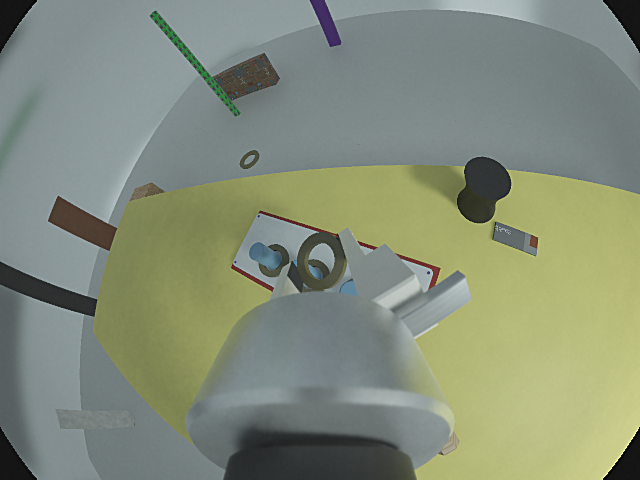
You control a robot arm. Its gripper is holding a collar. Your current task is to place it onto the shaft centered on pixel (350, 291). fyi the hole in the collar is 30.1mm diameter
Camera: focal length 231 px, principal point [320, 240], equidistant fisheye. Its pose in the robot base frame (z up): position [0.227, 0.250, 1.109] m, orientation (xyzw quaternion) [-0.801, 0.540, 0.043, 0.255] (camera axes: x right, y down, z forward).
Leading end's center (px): [322, 261]
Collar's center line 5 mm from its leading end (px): [318, 260]
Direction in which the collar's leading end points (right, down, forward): [0.58, 0.15, 0.80]
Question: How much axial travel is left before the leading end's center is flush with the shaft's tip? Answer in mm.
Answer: Unclear at this size: about 29 to 53 mm. A closer look would help.
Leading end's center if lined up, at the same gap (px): [337, 282]
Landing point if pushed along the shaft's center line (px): [337, 274]
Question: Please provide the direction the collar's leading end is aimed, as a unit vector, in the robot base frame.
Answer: [0.28, -0.17, -0.95]
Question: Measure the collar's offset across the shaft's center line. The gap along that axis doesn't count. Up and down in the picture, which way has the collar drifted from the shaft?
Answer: Up
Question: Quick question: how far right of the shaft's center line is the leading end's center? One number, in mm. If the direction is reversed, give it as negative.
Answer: -13
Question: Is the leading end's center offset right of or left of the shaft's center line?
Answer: Left
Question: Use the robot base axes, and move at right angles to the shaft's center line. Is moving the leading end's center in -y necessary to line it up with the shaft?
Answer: Yes
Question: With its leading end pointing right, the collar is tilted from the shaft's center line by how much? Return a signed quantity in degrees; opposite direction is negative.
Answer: 15.9
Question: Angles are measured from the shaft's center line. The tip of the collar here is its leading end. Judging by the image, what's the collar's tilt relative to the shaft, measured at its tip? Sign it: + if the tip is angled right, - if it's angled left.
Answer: 15.9°
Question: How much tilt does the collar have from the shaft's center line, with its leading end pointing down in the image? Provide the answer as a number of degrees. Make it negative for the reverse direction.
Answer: -10.0
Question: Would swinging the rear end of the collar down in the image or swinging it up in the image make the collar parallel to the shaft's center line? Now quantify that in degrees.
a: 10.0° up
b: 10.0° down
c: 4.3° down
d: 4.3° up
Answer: a
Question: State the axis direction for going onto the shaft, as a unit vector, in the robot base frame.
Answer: [0.00, 0.00, -1.00]
